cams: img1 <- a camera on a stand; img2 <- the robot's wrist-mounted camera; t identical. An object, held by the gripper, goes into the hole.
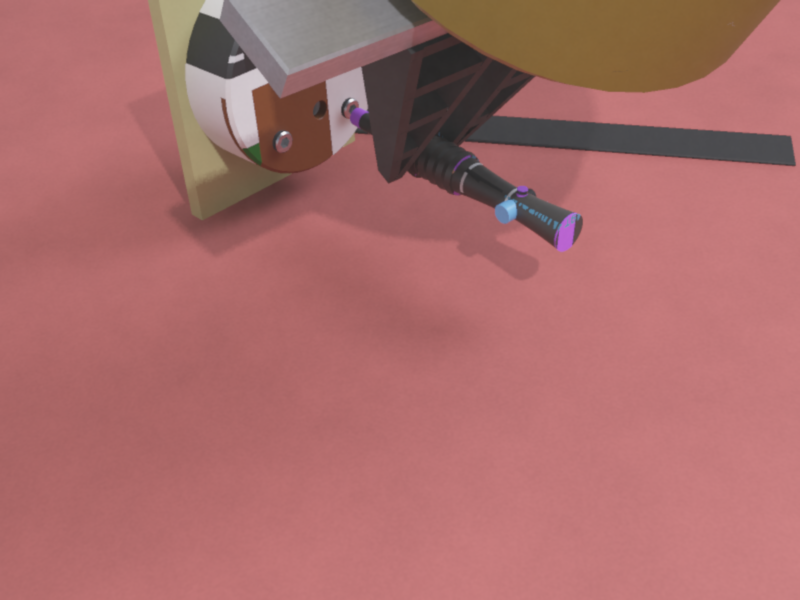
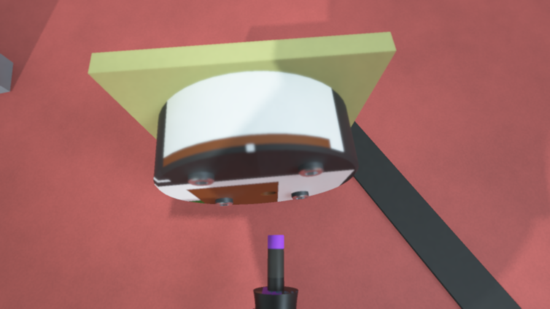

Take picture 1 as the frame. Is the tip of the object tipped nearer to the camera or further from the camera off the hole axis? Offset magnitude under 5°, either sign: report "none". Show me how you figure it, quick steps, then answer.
If it were straight, the object would be seen about 49° from end-on
It's seen about 47° from end-on
Its tail end leans 49 - 47 = 2° nearer to the camera, so its tip points further from the camera
=> none

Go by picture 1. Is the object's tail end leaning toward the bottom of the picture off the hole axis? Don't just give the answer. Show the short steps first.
Tip at (356, 116)
50 mm back along its center line: (507, 199)
If it were straight, that would be at (522, 180)
The difference has a component of 22.4 px toward the bottom of the picture
At about 4.77 px/mm, that's 22.4 / 4.77 = 4.7 mm
Its tail end leans asin(4.7 / 50) = 5° that way, so its tip points toward the top of the picture
=> yes

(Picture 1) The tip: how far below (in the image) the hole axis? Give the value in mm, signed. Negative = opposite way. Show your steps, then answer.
Tip at (356, 116), hole at (320, 109)
Gap along the axis ≈ 12.0 mm
Pushed straight in, it lands at (322, 103)
Its miss has a component of 7.2 px toward the top of the picture
Scale that way ≈ 4.05 px/mm
Offset = 7.2 / 4.05 = 1.8 mm
=> -1.8

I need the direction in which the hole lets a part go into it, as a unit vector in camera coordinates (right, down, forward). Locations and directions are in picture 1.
[-0.73, -0.38, 0.57]

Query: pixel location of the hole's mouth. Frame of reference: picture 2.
(268, 193)

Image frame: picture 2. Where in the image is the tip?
(275, 235)

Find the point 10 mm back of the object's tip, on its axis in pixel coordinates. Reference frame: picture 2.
(275, 275)

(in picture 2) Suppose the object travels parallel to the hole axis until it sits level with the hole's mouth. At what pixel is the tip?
(271, 192)
